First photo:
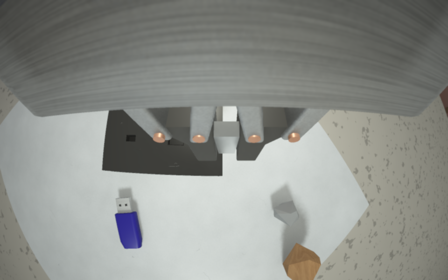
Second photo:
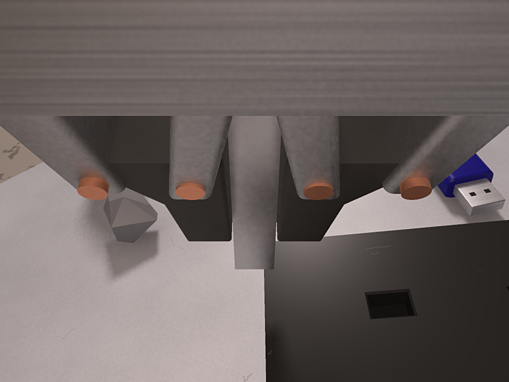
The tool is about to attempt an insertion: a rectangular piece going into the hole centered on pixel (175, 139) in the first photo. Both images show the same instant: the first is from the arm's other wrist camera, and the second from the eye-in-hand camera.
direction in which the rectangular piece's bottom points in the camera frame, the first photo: [0.00, 0.21, 0.98]
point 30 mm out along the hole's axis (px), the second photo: (400, 225)
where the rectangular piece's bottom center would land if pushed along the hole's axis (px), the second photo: (261, 289)
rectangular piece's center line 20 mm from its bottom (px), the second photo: (254, 204)
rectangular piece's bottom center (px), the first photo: (226, 148)
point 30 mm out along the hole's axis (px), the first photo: (169, 128)
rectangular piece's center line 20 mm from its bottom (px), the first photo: (226, 142)
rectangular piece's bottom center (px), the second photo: (254, 259)
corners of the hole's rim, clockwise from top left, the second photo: (367, 293), (407, 290), (414, 314), (372, 317)
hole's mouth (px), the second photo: (390, 303)
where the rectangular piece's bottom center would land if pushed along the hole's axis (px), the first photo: (223, 151)
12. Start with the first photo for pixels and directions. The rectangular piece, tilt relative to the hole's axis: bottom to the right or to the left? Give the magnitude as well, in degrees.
8 degrees right
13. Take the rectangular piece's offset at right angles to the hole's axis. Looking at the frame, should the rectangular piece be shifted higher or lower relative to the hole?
Higher
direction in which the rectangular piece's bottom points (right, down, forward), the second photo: [0.00, 0.72, 0.70]
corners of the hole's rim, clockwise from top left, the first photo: (168, 134), (183, 134), (183, 144), (168, 144)
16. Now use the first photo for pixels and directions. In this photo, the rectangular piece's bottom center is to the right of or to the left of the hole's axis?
right
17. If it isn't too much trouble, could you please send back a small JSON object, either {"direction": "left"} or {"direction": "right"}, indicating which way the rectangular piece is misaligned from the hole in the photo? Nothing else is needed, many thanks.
{"direction": "right"}
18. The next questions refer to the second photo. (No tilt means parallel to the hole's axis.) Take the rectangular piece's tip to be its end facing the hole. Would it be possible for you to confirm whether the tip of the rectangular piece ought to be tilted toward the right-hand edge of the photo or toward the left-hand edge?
It ought to be tilted toward the right-hand edge.
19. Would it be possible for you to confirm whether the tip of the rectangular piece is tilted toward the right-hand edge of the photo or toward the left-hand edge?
It is tilted toward the left-hand edge.
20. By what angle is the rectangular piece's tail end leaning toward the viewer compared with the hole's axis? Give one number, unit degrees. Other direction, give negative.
0
